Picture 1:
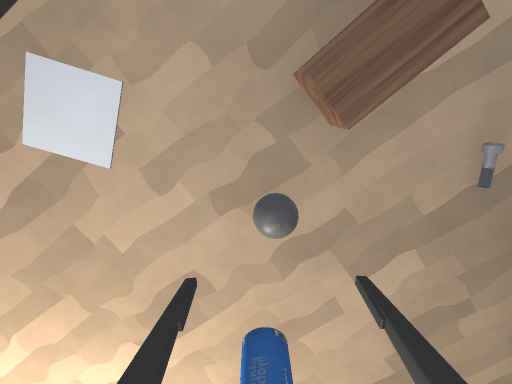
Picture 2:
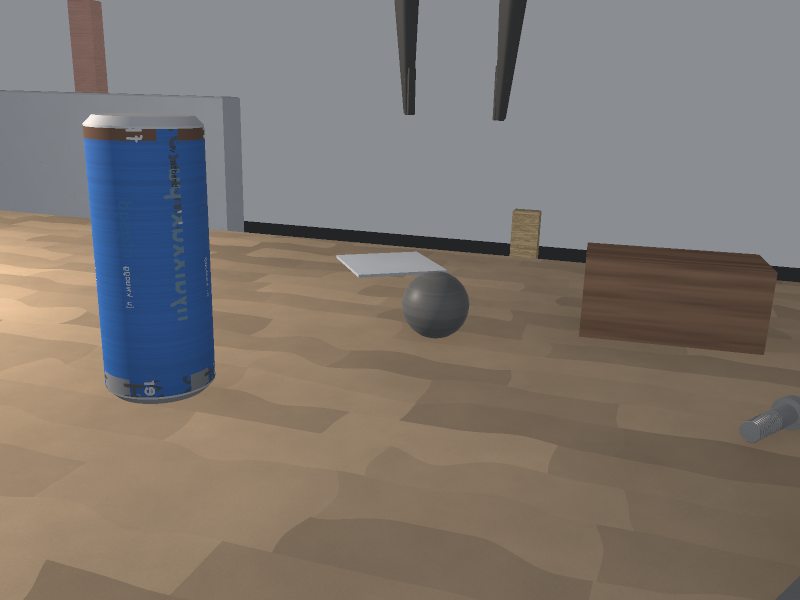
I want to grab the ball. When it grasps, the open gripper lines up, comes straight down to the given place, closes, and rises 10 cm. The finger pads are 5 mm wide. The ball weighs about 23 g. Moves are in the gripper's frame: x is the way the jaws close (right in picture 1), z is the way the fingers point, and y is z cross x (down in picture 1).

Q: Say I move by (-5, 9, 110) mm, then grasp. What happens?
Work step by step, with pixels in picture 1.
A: Open fingertips: (217, 214) and (304, 213)
Their height above the table: 23 mm
Way in: clear.
The fingers overlap it by 18 mm from their tips.
Width at the pads: 40 mm
Once gripped, the pads press on it about 15° from head-on.
Weight: about 23 g
Center of mass: (275, 215), 3 mm horizontally from the middle of where it's gripped
The pads can hold that.
Answer: It's held firmly, and lifts cleanly.
